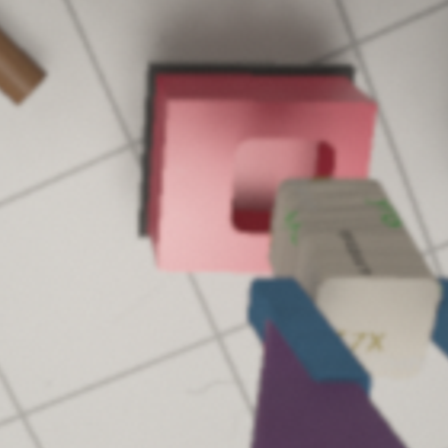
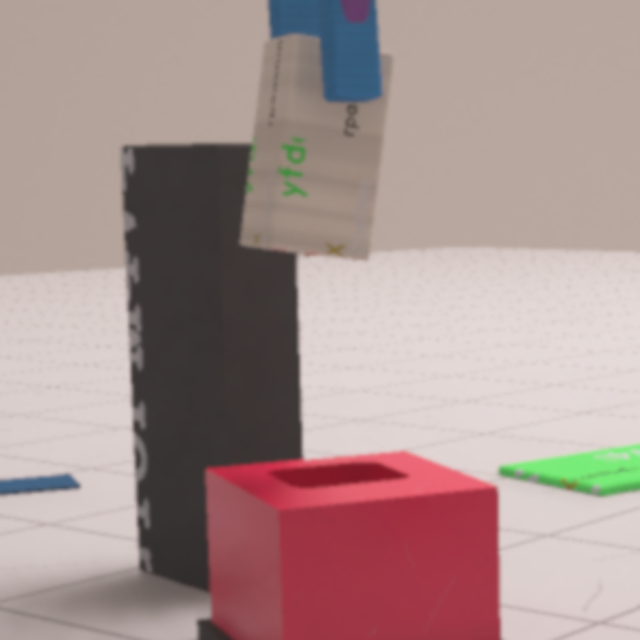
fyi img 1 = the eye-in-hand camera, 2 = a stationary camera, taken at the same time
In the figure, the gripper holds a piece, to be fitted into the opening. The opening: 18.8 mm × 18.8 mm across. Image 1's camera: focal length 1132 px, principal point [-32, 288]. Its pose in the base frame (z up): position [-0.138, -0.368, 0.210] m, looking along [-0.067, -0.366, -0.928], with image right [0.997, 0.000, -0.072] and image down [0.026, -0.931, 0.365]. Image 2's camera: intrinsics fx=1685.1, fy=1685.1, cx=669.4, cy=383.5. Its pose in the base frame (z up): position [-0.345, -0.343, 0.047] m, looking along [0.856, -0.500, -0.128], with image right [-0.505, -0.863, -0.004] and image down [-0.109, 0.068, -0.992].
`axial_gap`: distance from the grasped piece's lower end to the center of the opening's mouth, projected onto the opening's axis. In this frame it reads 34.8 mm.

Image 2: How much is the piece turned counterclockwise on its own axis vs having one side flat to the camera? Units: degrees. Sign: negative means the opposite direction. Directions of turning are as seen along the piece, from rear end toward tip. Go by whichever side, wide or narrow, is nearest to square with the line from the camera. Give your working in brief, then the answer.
Across its tip, its midline runs from [252, 246] to [354, 259]
Square to the camera, that would run from [249, 245] to [357, 260]
So it's rolled about 18° counterclockwise
=> 18

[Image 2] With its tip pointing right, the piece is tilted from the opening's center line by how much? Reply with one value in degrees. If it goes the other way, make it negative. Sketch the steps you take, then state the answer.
Tip at [304, 253]
20 mm back along its center line: [320, 122]
If it were straight, that would be at [299, 120]
The difference has a component of 19.9 px right
At about 6.72 px/mm, that's 19.9 / 6.72 = 3.0 mm
Its rear end leans asin(3.0 / 20) = 9° that way, so its tip points left
=> -9

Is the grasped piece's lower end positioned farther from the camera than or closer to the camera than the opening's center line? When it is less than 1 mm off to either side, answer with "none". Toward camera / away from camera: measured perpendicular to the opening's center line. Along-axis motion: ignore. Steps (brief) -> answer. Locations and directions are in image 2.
Image 2: tip at [304, 253], opening at [337, 474]
Image 1: tip at [323, 223], opening at [282, 188]
Let g be the gap along the axis, d the offset away from image 2's camera, and s the offset to the right in image 2
s ≈ -4.1 mm
In image 2 it looks 34.0 mm out along the axis: 0.98 g + 0.18 d = 34.0
In image 1 it looks 8.2 mm out along the axis: 0.34 g + 0.77 d + 0.54 s = 8.2
Solving: g = 35.1 mm, d = -2.0 mm
=> closer

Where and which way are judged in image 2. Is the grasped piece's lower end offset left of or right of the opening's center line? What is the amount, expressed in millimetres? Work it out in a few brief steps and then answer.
Tip at [304, 253], opening at [337, 474]
Gap along the axis ≈ 34.8 mm
Pushed straight in, it lands at [311, 477]
Its miss has a component of 26.6 px left
Scale that way ≈ 6.53 px/mm
Offset = 26.6 / 6.53 = 4.1 mm
=> 4.1 mm left

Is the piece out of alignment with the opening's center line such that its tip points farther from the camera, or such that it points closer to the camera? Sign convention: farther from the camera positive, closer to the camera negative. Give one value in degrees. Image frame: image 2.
-3

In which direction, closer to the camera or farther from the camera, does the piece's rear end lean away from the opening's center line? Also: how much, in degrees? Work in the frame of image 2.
3 degrees farther
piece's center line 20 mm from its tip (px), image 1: [352, 286]
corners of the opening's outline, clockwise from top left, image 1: [236, 138], [338, 140], [327, 236], [228, 233]
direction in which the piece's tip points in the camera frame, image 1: [0.06, -0.51, 0.86]
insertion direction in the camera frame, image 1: [0.07, -0.37, 0.93]
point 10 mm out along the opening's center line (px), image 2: [335, 411]
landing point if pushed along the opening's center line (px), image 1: [282, 165]
